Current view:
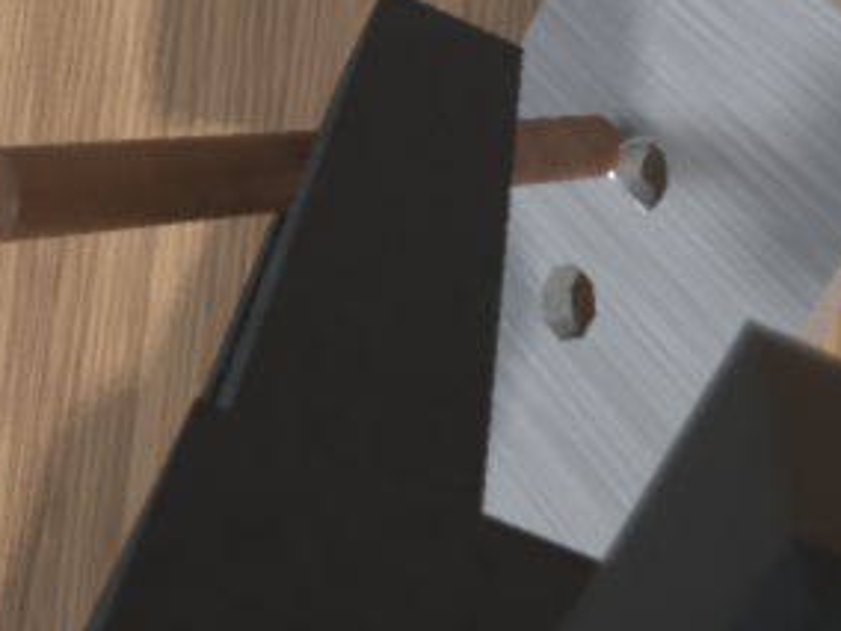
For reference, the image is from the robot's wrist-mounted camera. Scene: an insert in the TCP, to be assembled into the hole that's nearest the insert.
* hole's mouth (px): (638, 175)
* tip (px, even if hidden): (597, 146)
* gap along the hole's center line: 2.6 mm
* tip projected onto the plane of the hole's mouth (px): (612, 146)
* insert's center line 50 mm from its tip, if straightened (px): (241, 132)
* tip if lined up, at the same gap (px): (624, 174)
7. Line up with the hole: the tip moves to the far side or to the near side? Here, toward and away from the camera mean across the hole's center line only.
near side
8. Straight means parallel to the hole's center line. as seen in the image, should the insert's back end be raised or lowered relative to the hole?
it should be raised.
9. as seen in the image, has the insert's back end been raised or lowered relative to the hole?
it's been lowered.
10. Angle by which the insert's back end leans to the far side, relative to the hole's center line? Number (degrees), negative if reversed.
-6
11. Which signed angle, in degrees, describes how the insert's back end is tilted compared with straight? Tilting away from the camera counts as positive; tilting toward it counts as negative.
-6°
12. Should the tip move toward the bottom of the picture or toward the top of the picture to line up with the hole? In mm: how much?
down, 3.3 mm
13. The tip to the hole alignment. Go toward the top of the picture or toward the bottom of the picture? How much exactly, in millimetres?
down, 3.3 mm
